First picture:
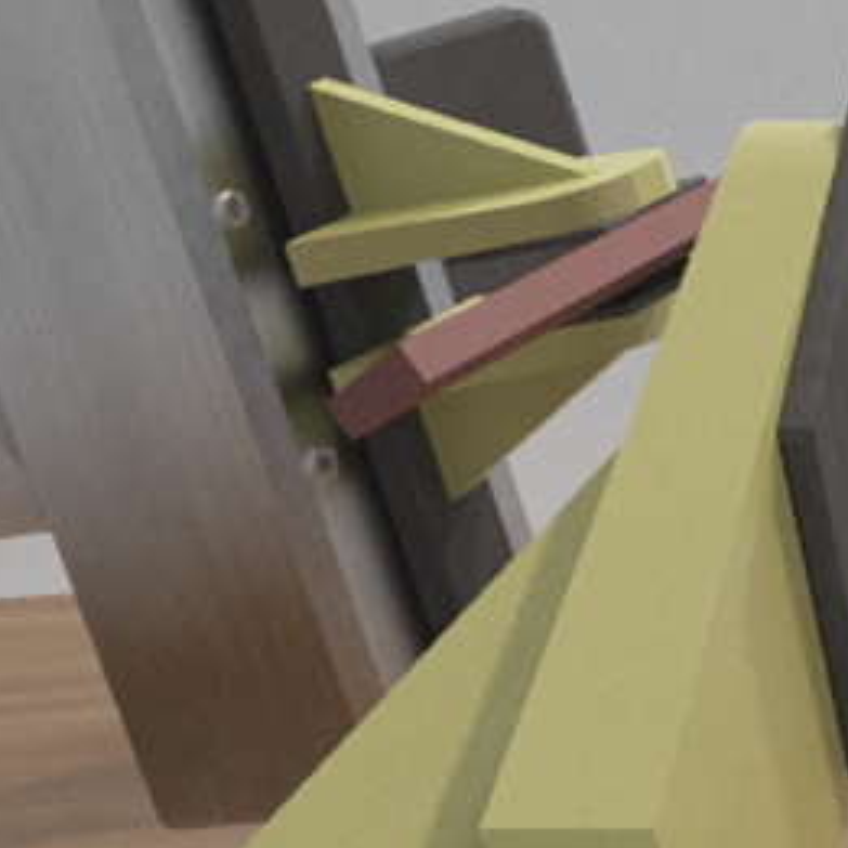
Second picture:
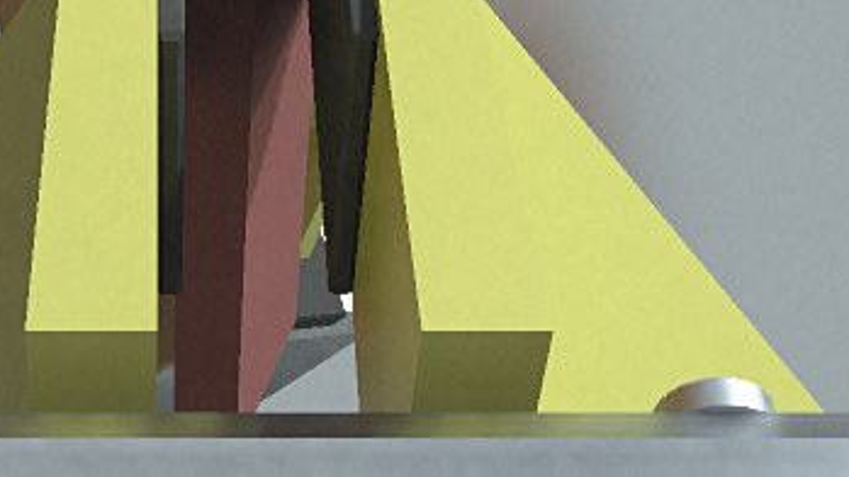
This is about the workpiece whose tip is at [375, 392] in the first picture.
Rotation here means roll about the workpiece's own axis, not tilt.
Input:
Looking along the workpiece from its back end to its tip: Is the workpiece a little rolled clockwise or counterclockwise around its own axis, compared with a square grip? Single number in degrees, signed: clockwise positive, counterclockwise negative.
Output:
22
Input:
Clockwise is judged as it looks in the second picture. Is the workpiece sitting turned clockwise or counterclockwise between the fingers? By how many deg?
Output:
Clockwise, 22 deg
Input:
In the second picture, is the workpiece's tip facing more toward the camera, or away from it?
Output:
Away
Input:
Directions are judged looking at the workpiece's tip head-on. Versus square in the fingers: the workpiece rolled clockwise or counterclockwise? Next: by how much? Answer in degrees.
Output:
Counterclockwise, 22 deg
